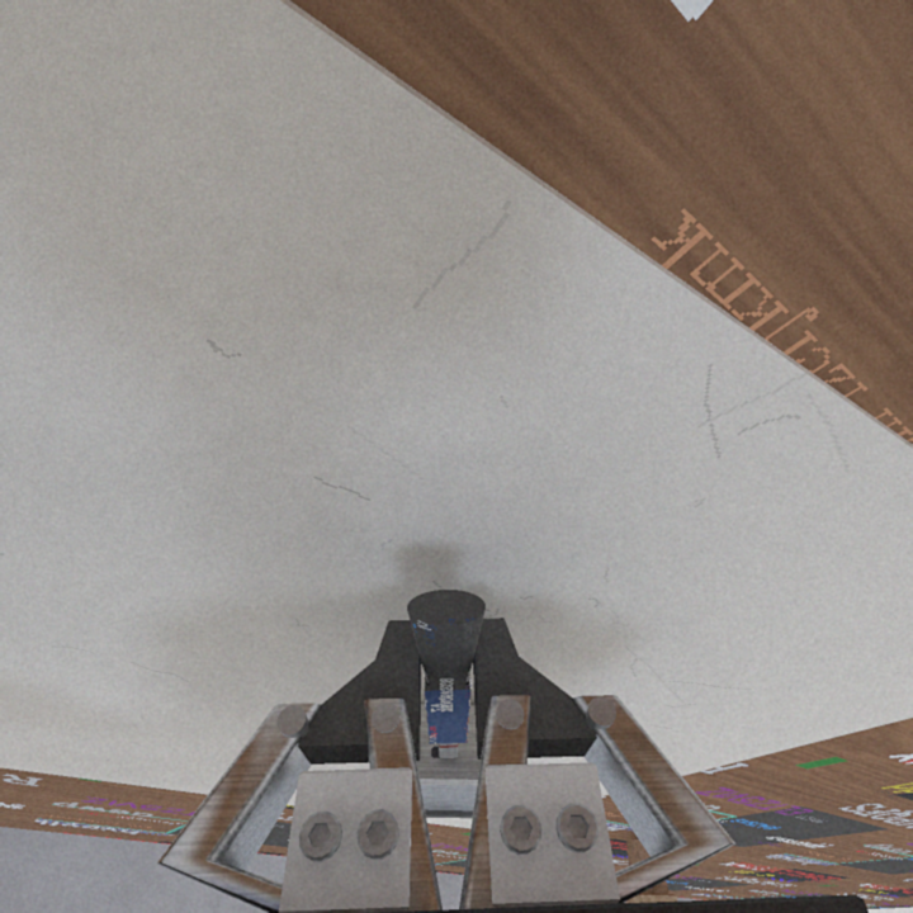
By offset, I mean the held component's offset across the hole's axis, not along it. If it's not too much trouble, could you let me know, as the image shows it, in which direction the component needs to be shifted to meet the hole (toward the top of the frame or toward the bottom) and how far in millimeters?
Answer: Toward the top of the frame, 1 mm

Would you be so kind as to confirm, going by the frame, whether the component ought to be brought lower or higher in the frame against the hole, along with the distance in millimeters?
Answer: Higher, 1 mm

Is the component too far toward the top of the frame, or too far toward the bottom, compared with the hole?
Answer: Too far toward the bottom

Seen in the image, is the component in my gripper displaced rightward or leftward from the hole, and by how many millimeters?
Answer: Rightward, 2 mm

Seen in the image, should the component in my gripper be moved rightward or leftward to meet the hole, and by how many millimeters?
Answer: Leftward, 2 mm

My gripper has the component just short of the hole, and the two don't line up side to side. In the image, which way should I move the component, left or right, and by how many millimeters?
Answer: Left, 2 mm
